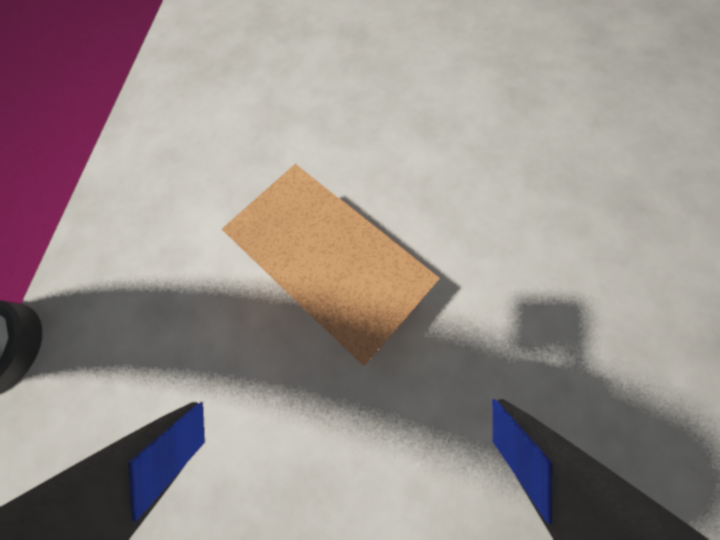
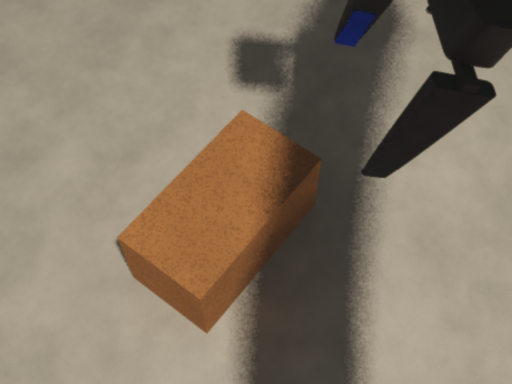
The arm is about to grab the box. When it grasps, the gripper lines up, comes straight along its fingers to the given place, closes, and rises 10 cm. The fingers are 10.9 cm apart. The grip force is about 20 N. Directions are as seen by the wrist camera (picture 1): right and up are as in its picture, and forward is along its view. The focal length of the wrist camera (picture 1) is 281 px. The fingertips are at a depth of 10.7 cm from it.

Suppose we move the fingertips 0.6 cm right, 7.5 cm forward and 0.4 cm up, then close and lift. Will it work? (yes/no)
no

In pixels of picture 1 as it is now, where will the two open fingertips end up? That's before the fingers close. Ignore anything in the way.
(276, 353) and (446, 351)
